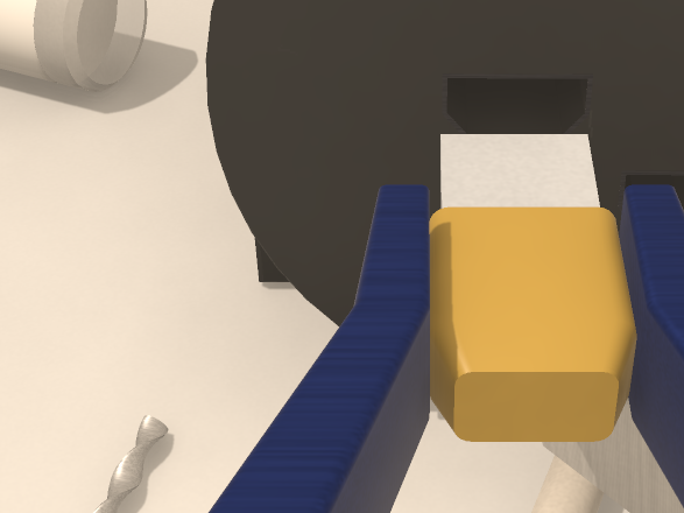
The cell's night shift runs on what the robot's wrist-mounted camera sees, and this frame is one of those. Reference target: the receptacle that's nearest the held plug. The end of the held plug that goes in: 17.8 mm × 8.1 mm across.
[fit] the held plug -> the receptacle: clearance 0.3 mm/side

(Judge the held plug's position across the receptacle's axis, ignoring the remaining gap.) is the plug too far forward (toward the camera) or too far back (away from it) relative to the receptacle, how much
too far forward, 2.2 mm
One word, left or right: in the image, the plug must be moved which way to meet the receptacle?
right
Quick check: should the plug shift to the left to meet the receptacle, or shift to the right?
It should shift to the right.
